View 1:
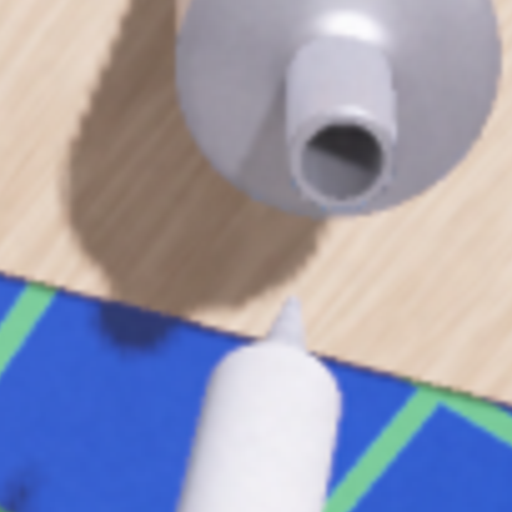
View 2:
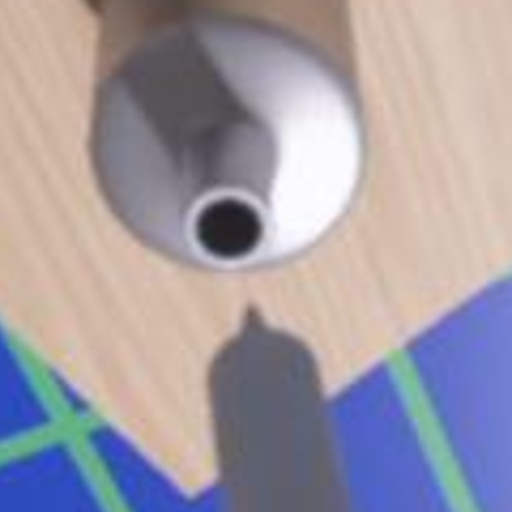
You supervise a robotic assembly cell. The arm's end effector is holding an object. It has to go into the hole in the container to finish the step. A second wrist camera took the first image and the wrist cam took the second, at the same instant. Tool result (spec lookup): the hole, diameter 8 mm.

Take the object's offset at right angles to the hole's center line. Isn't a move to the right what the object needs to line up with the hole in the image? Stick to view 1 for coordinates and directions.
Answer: Yes
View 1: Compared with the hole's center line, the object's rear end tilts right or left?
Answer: left
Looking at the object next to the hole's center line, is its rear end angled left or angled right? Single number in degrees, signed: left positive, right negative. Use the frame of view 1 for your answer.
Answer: 6
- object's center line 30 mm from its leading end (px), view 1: (253, 493)
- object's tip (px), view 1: (292, 302)
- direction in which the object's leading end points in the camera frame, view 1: [0.13, -0.68, 0.72]
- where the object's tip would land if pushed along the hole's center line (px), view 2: (247, 193)
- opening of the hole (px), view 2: (229, 229)
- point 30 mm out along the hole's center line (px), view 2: (230, 368)
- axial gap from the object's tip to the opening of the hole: 25.5 mm
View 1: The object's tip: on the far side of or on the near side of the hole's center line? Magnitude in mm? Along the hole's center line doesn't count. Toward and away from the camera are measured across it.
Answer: far side, 0.4 mm
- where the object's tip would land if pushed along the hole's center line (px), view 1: (291, 167)
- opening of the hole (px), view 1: (342, 161)
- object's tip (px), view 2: (251, 308)
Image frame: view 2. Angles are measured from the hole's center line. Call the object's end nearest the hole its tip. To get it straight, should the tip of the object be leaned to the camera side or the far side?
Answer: Lean it 5° to the camera side.
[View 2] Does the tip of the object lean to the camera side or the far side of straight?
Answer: It leans to the far side, by 5°.
